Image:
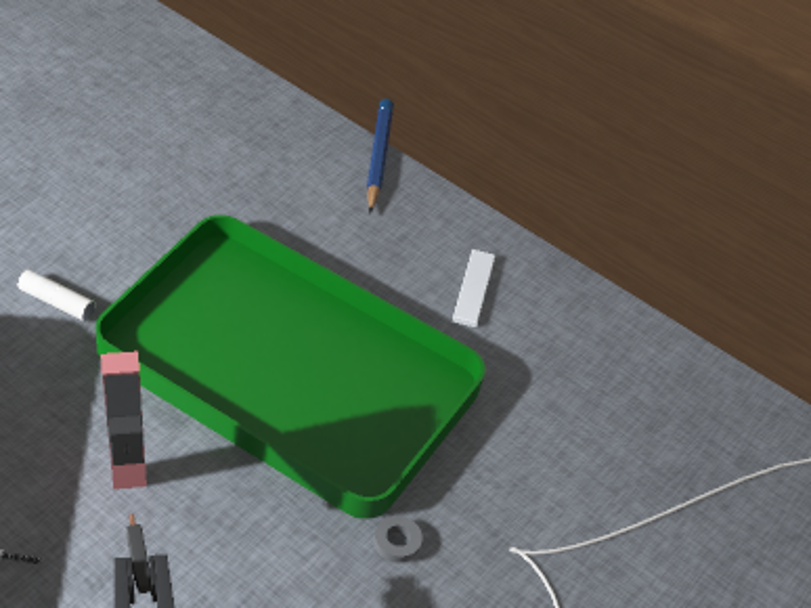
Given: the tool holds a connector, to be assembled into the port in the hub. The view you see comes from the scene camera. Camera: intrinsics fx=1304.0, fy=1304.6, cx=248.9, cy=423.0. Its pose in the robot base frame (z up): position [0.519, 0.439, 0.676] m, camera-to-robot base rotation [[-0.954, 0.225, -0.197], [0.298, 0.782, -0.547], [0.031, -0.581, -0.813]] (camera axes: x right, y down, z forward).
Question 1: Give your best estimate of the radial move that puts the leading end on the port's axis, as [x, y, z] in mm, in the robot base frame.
[-0.4, 0.1, 1.2]
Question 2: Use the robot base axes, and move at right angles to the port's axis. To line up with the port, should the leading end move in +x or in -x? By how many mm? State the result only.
-x, 0.4 mm
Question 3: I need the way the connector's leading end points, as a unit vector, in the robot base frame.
[-0.10, -1.00, 0.00]
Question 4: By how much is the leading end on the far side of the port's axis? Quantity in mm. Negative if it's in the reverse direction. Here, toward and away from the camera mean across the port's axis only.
+1.2
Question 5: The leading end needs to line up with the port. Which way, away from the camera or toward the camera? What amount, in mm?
Toward, 1.2 mm
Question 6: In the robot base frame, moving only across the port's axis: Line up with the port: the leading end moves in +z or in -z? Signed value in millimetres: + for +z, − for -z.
+1.2
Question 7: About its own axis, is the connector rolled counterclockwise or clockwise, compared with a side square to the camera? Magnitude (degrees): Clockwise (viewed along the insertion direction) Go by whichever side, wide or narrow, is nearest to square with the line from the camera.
Can't tell exactly from this view: somewhere between 48 degrees clockwise and 5 degrees counterclockwise. I'd look again from closer, or from another side.
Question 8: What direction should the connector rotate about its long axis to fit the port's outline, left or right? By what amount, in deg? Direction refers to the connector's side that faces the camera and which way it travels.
Hard to tell from this view: somewhere between 19 degrees left and 33 degrees right. I'd look again from closer, or from another side.
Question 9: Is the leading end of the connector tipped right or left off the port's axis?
Left
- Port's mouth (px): (126, 448)
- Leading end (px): (131, 518)
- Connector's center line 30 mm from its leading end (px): (141, 571)
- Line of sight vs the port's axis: 55 degrees
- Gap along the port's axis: 40.1 mm
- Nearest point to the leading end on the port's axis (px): (132, 516)
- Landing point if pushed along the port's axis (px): (126, 450)
